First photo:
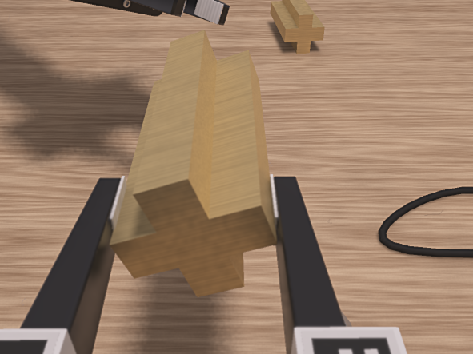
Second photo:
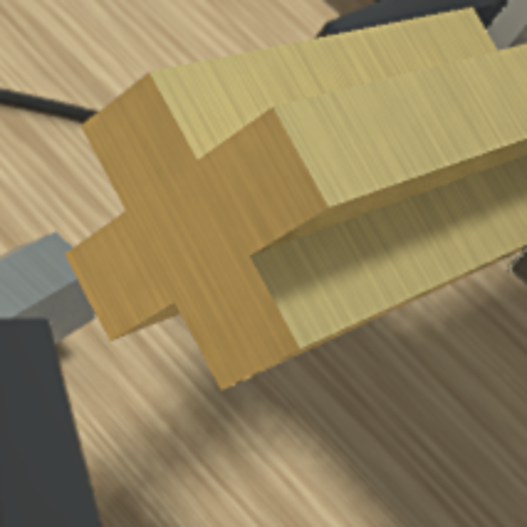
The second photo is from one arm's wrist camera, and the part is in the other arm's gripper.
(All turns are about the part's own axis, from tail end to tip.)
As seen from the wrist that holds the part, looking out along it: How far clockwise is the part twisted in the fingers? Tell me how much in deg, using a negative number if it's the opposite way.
-18.8

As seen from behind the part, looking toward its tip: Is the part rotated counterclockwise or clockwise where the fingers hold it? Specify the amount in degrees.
Counterclockwise, 18.8°
